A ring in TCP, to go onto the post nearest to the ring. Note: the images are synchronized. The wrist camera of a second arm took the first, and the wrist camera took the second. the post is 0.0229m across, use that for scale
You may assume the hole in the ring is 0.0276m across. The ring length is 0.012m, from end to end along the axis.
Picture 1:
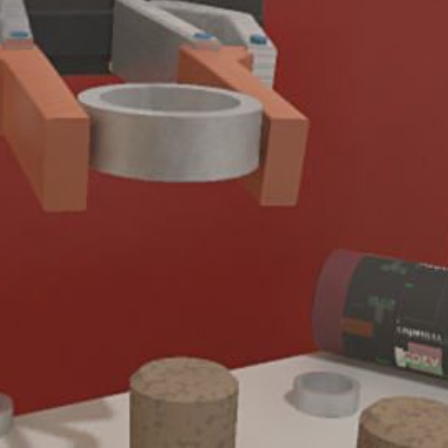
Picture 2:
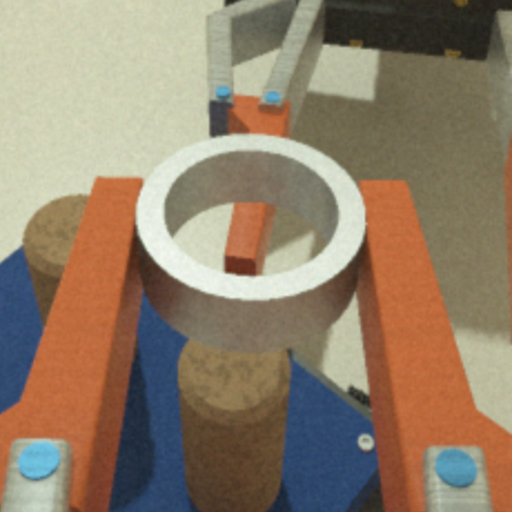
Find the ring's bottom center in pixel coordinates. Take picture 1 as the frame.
[168, 157]
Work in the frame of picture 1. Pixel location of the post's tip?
[184, 372]
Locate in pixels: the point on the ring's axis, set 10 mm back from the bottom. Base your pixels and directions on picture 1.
[169, 109]
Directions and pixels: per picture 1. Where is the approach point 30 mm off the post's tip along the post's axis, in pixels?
[187, 229]
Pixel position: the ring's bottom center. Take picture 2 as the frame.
[249, 261]
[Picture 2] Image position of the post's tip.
[234, 364]
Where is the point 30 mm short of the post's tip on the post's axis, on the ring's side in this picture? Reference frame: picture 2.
[235, 280]
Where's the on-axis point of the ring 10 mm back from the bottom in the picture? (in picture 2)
[250, 218]
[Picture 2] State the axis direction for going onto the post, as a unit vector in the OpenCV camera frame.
[-0.01, 0.75, 0.66]
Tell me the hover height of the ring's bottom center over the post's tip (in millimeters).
43.8 mm
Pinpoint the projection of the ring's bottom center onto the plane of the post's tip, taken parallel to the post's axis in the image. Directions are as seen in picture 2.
[245, 390]
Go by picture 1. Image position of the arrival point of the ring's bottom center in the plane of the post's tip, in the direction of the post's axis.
[166, 365]
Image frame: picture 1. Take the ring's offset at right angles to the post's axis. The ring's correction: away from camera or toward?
Toward the camera.
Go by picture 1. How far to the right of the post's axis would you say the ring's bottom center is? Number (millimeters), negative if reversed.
-4.0
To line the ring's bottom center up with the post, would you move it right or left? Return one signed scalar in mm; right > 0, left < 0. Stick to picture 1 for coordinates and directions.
4.0
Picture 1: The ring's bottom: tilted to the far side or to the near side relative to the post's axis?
far side
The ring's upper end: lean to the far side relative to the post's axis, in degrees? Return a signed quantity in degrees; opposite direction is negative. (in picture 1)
-8
